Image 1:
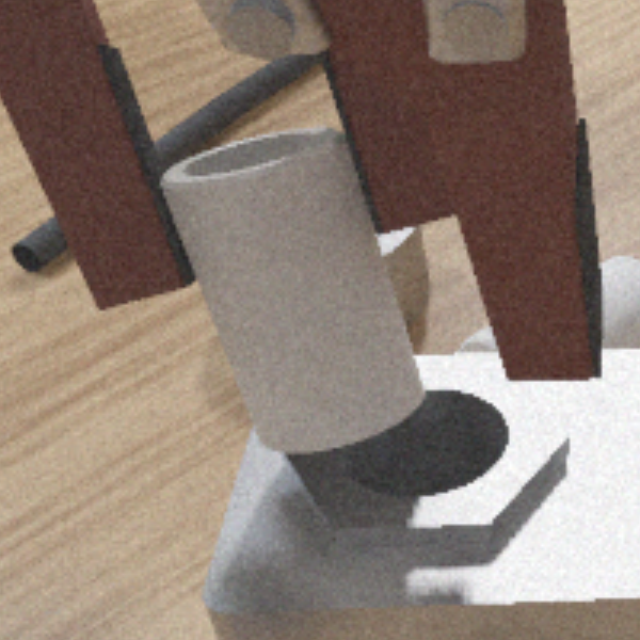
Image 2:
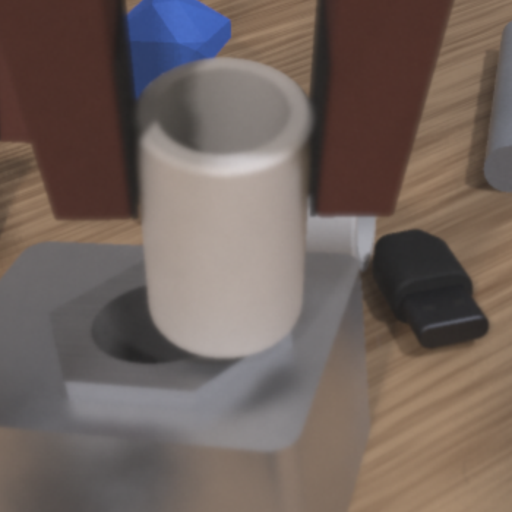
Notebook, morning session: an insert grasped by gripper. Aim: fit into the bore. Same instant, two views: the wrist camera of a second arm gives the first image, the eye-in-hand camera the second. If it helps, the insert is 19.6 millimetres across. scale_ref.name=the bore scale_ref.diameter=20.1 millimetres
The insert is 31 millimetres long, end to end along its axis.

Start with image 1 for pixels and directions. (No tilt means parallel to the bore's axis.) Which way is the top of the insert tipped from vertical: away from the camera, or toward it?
away

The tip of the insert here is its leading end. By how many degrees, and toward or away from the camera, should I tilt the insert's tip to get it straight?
16 degrees, away from the camera.

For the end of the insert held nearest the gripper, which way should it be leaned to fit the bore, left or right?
right

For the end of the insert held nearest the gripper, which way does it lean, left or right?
left

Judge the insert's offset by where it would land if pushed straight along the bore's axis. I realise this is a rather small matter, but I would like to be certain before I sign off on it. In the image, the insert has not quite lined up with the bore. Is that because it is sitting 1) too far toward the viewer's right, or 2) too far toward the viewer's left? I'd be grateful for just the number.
2

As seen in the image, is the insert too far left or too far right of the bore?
Too far left
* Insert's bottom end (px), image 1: (342, 412)
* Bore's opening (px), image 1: (424, 440)
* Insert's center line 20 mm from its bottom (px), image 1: (285, 249)
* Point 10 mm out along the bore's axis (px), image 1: (412, 372)
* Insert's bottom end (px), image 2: (225, 298)
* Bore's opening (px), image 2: (165, 319)
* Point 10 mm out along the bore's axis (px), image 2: (154, 254)
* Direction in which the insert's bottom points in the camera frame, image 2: [0.00, 0.66, 0.75]
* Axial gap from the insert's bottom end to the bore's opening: 4.2 mm
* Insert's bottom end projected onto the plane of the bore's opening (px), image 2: (229, 325)
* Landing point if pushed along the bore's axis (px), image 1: (349, 440)

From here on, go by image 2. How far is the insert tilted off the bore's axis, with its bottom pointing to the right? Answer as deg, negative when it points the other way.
-4

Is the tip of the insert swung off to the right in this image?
No.
